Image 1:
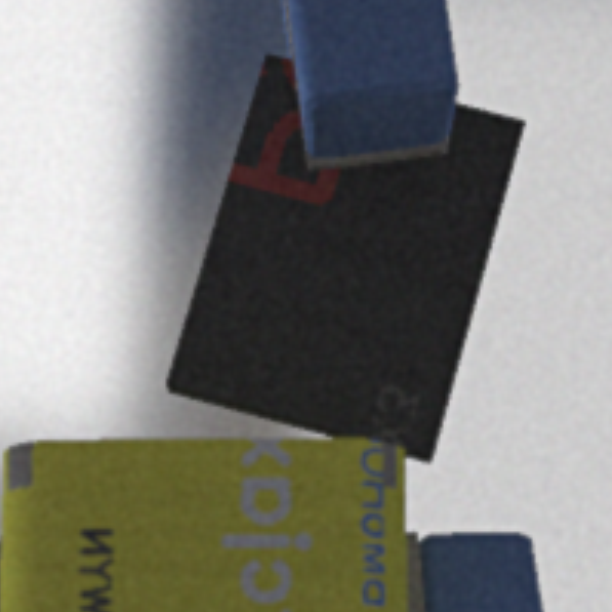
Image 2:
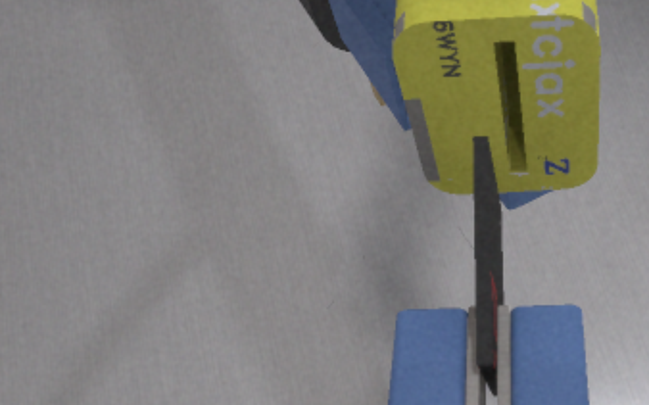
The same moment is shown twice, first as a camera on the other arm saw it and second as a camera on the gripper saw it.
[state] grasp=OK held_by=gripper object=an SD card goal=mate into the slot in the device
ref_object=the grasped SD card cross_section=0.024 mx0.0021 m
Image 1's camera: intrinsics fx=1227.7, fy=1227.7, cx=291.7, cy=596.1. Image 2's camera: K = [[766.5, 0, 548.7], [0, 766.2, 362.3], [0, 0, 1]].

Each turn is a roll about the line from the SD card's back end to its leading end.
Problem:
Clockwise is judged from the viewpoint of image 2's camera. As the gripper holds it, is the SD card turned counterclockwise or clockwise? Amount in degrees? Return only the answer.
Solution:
Counterclockwise, 1 degree
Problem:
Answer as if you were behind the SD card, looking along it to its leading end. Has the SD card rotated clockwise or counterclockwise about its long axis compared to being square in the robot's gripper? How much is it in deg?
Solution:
Counterclockwise, 1 degree
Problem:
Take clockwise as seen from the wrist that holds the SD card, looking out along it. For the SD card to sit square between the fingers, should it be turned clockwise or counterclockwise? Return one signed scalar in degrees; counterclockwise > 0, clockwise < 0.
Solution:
-1
